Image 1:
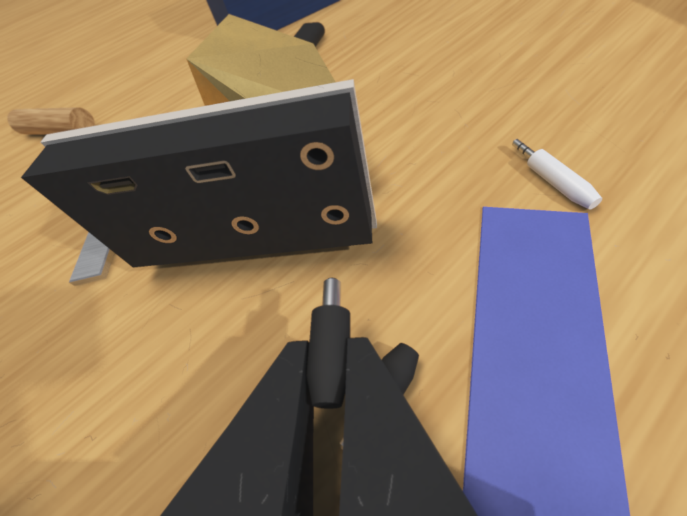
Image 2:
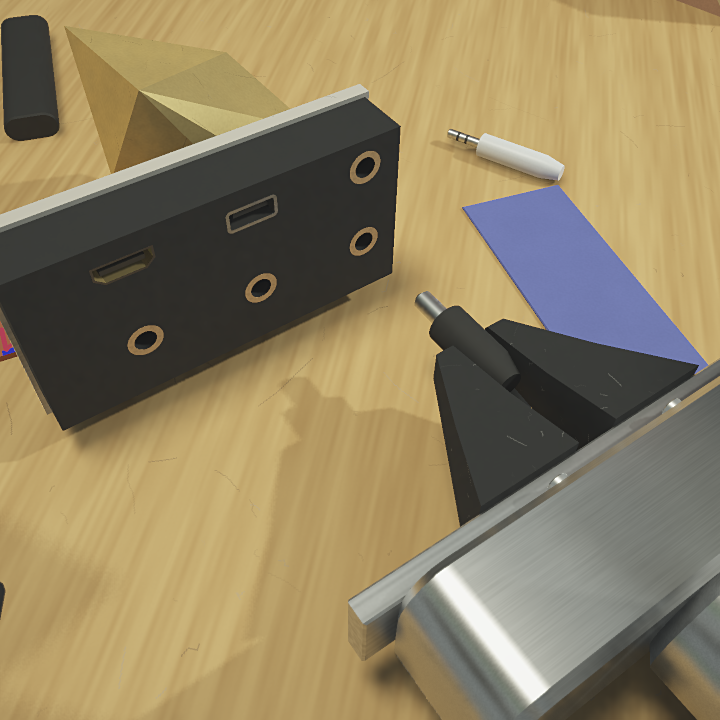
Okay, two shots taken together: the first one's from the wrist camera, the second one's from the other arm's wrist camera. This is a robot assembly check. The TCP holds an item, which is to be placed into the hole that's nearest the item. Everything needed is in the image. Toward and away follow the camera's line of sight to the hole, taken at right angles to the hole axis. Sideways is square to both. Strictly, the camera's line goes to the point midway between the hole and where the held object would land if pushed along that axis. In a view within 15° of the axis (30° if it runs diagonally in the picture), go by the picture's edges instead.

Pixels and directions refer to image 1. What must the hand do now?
It's lined up and straight, so push it straight in.

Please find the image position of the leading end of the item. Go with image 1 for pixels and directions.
[332, 280]

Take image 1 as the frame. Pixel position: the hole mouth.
[335, 215]

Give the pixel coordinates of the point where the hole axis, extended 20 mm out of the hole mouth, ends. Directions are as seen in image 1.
[333, 262]

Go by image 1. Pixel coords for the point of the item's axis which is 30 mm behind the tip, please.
[328, 381]

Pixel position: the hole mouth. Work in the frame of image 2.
[363, 241]

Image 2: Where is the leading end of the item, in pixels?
[420, 297]

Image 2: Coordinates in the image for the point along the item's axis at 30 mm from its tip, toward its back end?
[493, 369]

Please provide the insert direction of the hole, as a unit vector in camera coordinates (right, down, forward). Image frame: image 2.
[-0.57, -0.64, 0.52]

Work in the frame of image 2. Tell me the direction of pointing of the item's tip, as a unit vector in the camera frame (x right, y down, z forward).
[-0.56, -0.64, 0.52]

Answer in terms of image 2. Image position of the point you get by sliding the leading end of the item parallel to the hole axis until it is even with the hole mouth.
[363, 241]

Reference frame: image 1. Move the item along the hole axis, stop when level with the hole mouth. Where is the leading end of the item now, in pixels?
[335, 215]
